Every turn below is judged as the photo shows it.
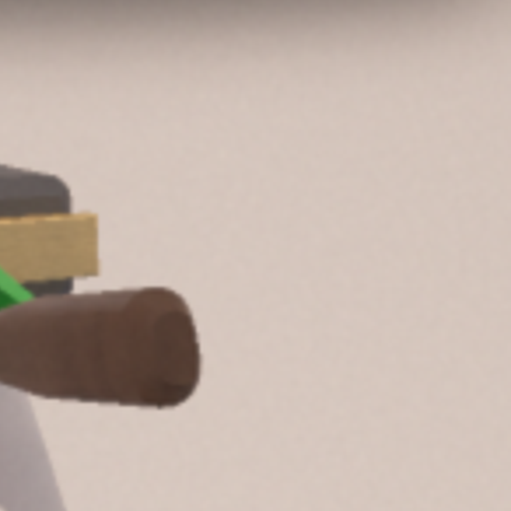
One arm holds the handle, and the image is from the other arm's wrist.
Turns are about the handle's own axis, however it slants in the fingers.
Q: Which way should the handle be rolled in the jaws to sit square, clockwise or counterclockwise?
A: Clockwise
